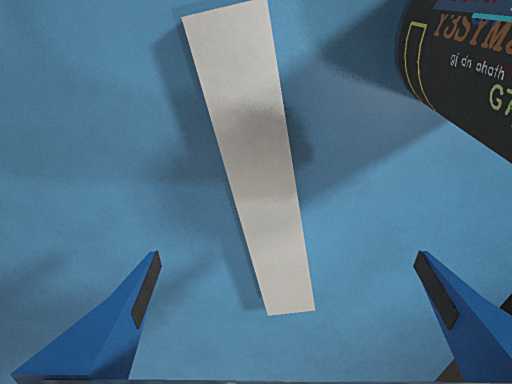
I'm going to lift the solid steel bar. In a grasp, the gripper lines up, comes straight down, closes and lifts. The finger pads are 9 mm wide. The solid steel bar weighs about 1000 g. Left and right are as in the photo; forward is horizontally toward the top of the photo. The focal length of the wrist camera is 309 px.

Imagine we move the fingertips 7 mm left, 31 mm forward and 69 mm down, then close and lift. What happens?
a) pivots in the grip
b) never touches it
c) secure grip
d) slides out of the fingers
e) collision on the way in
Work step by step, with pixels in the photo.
Open fingertips: (173, 125) and (364, 123)
Their height above the table: 8 mm
Way in: clear.
The fingers overlap it by 9 mm from their tips.
Width at the pads: 37 mm
Once gripped, the pads press on it about 5° from head-on.
Weight: about 1000 g
Center of mass: (267, 197), 49 mm horizontally from the middle of where it's gripped
That's more twist than the pads can resist.
Answer: a

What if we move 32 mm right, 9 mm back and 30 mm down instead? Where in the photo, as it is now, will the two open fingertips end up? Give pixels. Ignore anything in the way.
(242, 228) and (449, 228)

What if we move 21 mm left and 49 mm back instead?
(134, 329) and (344, 330)
